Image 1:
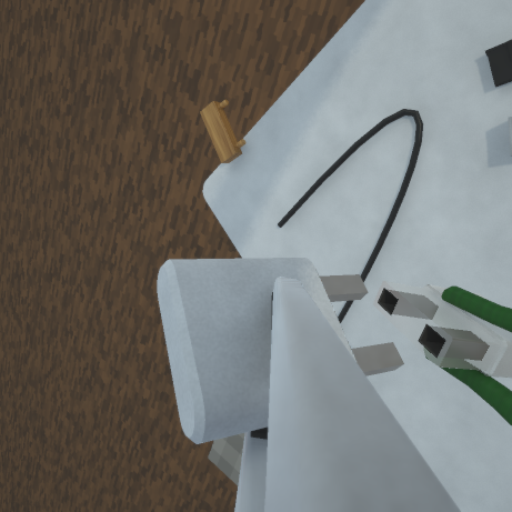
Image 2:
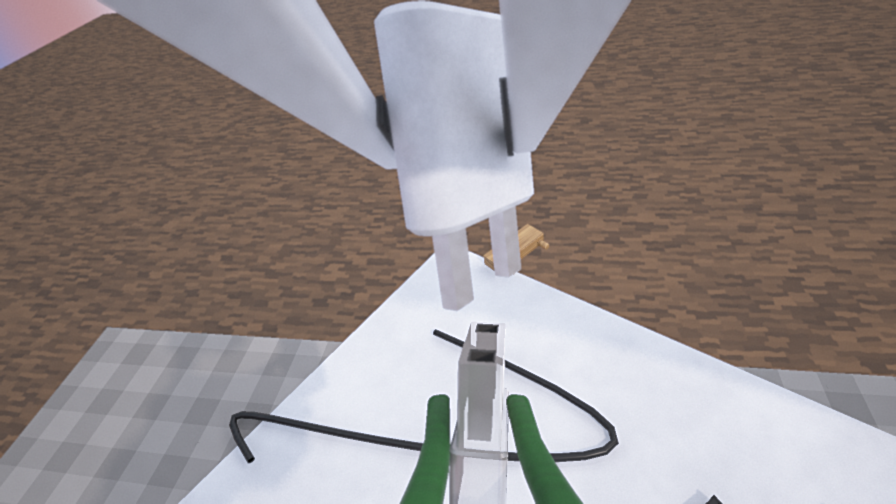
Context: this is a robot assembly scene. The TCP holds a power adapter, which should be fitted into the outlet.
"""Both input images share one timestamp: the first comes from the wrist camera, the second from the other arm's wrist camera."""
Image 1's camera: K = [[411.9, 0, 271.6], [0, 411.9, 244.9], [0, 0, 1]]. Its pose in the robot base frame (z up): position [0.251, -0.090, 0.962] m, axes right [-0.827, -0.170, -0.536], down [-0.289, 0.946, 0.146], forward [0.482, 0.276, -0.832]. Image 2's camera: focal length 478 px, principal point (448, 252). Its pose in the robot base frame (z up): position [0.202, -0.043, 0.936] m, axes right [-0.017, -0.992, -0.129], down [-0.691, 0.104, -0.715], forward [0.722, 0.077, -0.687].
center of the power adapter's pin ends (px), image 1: (377, 319)
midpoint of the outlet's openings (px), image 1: (407, 319)
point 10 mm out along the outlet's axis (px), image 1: (381, 315)
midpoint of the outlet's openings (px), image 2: (484, 340)
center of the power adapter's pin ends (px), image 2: (485, 288)
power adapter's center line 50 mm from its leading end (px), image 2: (459, 62)
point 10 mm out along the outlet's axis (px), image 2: (485, 300)
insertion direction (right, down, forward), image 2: [-0.01, 0.99, 0.12]
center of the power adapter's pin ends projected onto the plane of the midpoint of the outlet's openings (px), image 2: (484, 344)
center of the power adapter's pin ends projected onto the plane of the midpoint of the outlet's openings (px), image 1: (413, 324)

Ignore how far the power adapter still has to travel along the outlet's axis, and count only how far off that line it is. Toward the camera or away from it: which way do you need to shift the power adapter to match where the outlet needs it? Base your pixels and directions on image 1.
Away

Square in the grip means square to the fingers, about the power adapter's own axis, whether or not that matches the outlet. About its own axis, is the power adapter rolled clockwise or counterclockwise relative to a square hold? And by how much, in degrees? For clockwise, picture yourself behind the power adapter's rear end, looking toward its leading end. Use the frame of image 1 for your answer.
clockwise, 29 degrees

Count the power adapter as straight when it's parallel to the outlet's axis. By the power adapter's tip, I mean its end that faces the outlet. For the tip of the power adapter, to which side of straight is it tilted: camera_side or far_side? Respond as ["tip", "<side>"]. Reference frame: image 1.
["tip", "far_side"]

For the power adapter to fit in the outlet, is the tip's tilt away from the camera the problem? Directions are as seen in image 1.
Yes

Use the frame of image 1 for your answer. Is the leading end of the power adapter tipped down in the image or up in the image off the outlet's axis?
up

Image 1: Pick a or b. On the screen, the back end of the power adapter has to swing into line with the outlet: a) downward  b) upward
b

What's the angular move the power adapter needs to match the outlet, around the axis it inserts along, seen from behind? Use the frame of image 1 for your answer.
29 degrees counterclockwise

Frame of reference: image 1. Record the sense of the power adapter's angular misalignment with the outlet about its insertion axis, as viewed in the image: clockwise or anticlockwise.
clockwise

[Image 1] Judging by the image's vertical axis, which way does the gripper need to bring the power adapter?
Up

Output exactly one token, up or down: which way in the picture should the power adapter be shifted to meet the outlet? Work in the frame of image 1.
up
